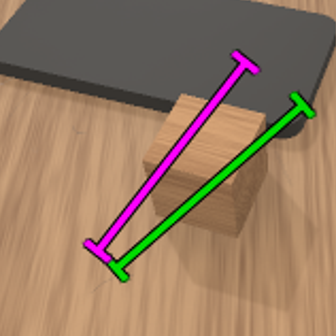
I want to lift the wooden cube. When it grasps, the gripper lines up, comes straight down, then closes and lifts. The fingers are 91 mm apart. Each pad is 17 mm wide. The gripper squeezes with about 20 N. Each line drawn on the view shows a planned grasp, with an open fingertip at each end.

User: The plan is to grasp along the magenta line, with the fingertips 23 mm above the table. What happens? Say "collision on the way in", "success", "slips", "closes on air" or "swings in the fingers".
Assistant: success
